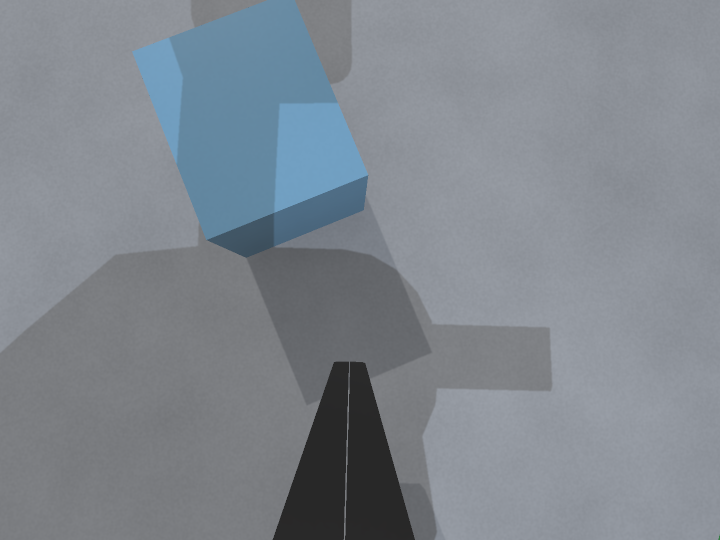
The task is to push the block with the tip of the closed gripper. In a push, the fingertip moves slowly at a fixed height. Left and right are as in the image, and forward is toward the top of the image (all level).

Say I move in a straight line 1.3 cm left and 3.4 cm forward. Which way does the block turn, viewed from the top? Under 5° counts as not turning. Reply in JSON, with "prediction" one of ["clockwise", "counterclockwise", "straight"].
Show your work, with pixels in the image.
The push goes from (349, 370) to (277, 183).
In the image, it goes mostly up.
The center of mass is at (265, 143). Projected to the push's height, it's at (255, 124).
The push's line passes through the center of mass.
Pushing up, through the center of mass, slides it with almost no turn.
Answer: {"prediction": "straight"}

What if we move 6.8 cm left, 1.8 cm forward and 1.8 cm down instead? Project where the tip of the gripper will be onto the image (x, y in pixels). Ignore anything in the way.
(37, 277)

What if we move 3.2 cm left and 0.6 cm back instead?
(166, 406)
